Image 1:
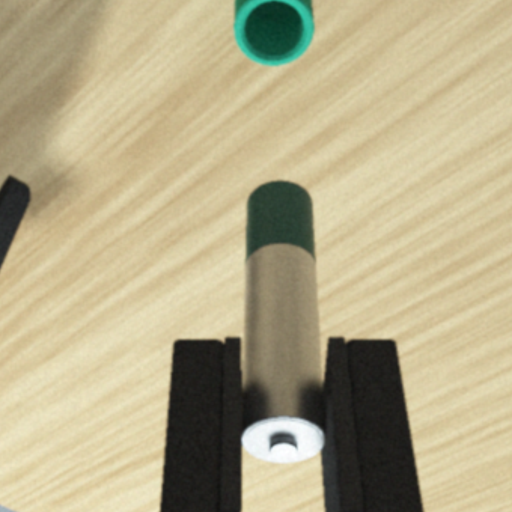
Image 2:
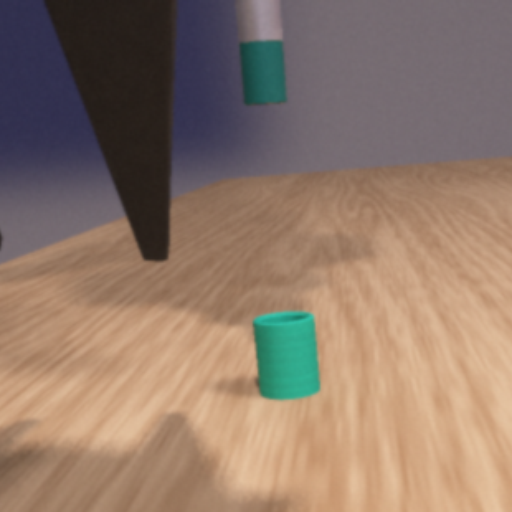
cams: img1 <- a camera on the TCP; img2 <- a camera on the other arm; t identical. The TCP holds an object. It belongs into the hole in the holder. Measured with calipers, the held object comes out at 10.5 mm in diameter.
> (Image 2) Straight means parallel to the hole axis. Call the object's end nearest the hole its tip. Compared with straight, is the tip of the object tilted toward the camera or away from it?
The tip is tilted 2° away from the camera.
